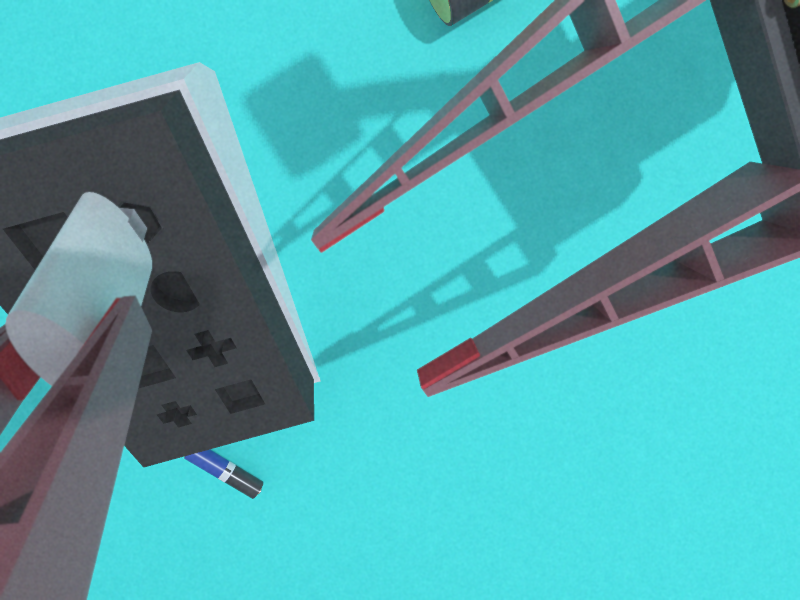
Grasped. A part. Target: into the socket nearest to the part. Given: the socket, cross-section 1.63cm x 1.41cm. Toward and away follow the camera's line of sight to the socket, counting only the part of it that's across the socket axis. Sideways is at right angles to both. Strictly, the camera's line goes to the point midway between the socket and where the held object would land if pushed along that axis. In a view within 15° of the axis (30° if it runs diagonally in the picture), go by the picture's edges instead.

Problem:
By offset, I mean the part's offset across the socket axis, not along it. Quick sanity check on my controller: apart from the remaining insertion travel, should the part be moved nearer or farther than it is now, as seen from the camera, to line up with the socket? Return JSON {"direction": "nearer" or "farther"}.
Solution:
{"direction": "farther"}

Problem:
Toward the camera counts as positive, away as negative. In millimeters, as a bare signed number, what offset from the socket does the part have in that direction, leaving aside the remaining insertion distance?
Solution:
3.7

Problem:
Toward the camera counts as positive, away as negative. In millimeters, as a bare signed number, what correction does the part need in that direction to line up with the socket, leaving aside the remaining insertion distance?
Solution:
-3.7

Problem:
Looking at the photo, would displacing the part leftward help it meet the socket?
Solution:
No

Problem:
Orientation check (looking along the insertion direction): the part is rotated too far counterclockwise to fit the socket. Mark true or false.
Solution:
True

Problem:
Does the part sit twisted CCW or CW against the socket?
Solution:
It sits twisted 4° CCW.

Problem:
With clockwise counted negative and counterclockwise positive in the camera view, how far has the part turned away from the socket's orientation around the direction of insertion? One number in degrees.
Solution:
+4°

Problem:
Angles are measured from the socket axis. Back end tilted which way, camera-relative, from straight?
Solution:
Toward the camera.

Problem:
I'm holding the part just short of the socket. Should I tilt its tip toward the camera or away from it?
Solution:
Toward the camera.

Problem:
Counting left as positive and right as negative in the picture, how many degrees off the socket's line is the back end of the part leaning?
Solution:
-4°

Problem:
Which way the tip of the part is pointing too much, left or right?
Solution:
It points too much to the left.
